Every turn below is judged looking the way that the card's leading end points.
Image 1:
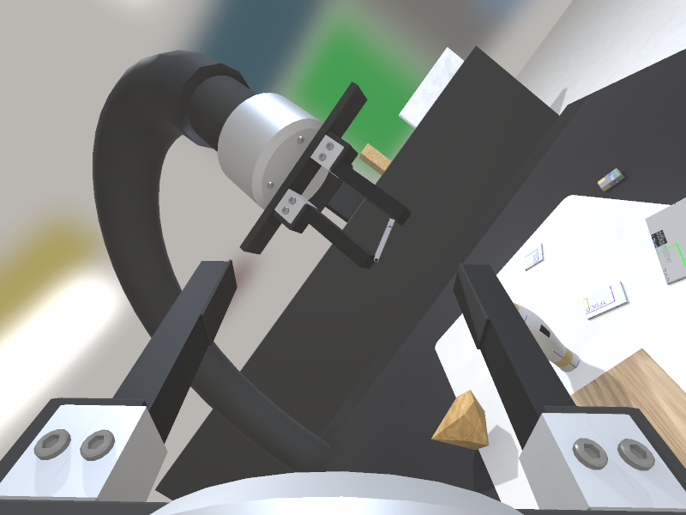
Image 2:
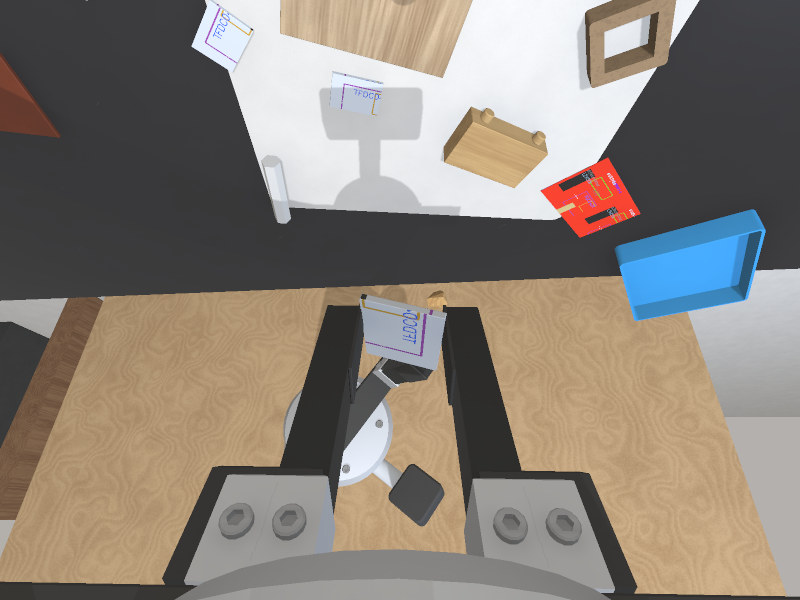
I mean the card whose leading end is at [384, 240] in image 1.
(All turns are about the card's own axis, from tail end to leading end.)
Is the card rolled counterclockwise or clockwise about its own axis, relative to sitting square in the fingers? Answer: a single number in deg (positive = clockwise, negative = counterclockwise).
14.7

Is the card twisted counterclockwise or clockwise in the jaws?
clockwise
